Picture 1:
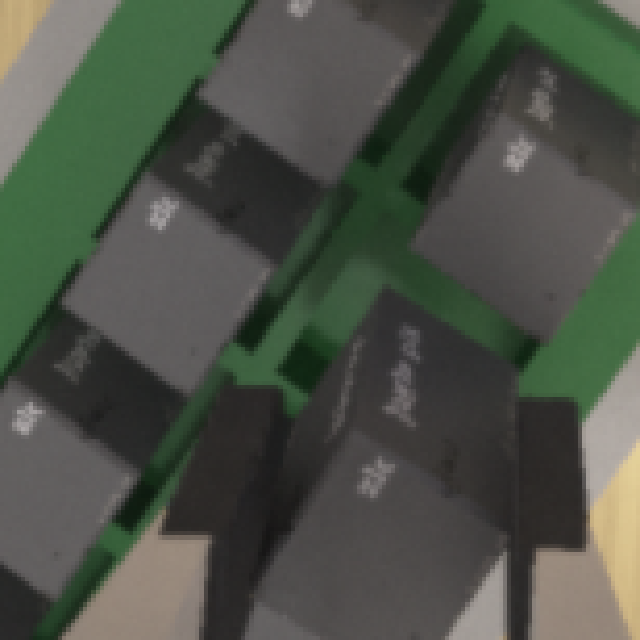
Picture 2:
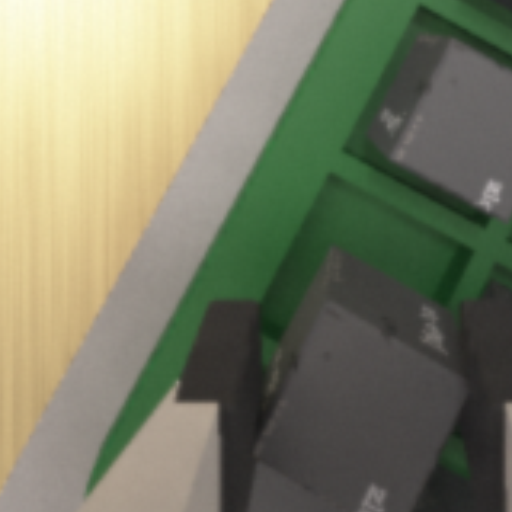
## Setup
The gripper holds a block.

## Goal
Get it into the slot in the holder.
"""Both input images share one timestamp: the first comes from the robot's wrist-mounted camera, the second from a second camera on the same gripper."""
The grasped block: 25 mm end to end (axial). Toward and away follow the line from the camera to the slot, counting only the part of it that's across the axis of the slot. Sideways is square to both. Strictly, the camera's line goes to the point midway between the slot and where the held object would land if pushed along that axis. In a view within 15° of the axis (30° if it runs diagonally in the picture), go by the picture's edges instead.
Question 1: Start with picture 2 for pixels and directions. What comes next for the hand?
Tilt the block's back end 6 deg right and 3 deg away from the camera, pivoting on its leading end. Move the block 3.0 mm right. Then slide it straight in.

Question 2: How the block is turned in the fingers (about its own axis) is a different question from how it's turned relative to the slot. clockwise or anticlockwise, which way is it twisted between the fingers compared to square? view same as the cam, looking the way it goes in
clockwise

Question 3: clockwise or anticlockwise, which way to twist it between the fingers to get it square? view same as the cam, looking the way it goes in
anticlockwise
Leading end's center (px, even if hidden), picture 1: (408, 389)
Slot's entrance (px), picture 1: (411, 351)
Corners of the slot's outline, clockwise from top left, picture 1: (383, 209), (552, 329), (439, 493), (274, 371)
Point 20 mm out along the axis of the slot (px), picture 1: (372, 460)
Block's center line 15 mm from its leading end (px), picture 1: (393, 485)
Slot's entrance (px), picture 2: (363, 287)
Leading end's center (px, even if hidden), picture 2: (359, 337)
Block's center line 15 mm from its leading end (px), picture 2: (360, 382)
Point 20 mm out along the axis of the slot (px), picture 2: (382, 337)
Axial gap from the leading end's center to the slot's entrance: 11.9 mm
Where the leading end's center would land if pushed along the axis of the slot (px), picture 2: (349, 307)
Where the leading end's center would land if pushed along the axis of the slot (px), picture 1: (429, 330)
